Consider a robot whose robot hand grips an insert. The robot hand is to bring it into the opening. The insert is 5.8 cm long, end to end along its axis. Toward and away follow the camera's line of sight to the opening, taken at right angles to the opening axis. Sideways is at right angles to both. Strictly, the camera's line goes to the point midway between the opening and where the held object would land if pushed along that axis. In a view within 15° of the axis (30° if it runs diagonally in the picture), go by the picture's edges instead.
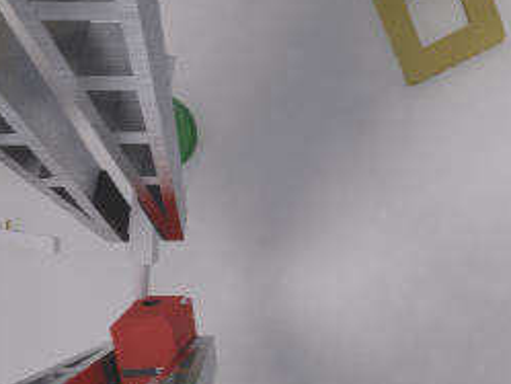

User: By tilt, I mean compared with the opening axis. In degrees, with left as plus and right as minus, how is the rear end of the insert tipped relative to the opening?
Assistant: -12.7°

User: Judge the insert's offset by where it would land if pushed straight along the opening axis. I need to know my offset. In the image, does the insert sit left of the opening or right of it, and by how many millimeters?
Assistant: Left of it, 2.5 mm

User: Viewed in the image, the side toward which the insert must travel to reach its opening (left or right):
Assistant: Right

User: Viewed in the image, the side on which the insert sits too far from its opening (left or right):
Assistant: Left

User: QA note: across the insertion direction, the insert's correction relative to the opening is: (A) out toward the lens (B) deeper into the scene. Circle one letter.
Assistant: A
